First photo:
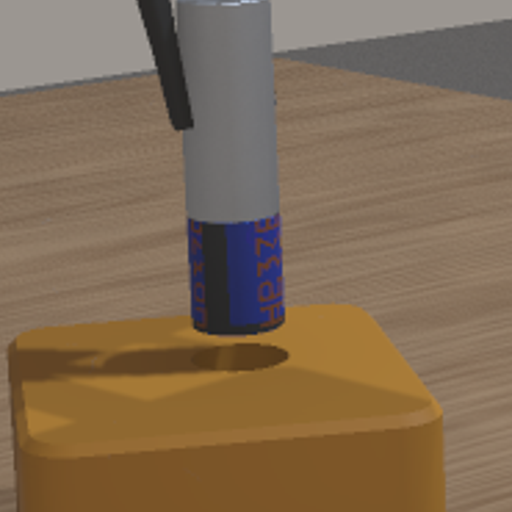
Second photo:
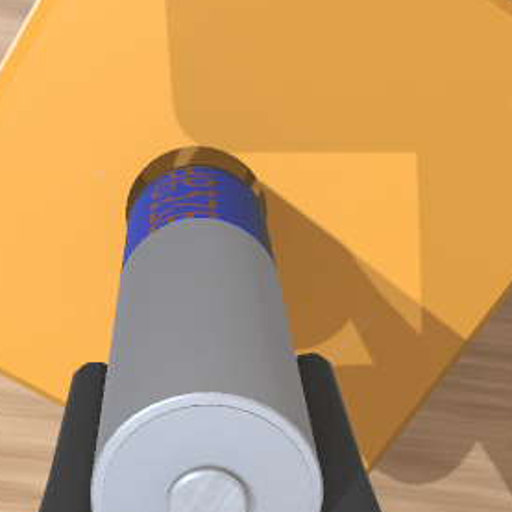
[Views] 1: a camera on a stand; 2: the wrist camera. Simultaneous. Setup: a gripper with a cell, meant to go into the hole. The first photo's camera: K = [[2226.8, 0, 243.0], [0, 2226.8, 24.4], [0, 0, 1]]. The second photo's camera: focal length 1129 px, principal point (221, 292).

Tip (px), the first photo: (238, 324)
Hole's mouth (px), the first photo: (240, 357)
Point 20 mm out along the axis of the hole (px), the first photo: (235, 258)
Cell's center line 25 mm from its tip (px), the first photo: (232, 200)
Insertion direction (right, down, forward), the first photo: [0.05, 0.99, 0.14]
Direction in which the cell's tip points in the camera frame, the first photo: [0.05, 0.99, 0.14]
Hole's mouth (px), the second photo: (196, 215)
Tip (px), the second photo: (197, 230)
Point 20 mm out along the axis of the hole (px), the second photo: (198, 266)
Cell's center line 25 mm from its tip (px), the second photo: (199, 303)
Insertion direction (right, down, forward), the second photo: [-0.03, -0.37, 0.93]
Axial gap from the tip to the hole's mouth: 6.6 mm
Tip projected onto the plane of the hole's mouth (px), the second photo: (196, 215)
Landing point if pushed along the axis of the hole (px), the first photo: (240, 357)
